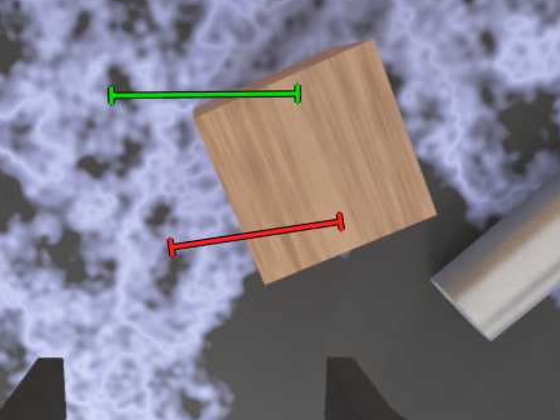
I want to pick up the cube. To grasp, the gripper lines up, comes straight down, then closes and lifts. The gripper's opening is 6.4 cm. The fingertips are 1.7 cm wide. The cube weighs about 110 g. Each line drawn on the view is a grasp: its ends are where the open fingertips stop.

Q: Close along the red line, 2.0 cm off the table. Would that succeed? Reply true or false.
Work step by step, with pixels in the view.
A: Open fingertips: (171, 247) and (340, 221)
Way in: a finger hits the cube at (385, 220).
Answer: false
